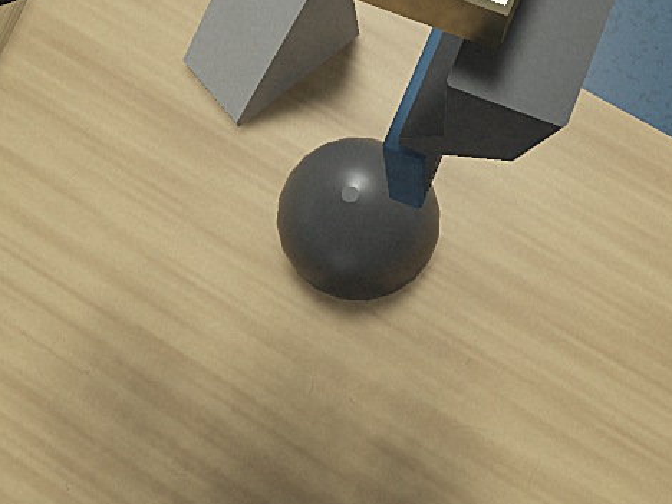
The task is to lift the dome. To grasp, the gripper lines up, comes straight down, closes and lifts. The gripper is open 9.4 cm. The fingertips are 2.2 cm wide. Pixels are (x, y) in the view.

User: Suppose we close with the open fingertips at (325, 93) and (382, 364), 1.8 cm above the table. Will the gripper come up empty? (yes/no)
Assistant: yes
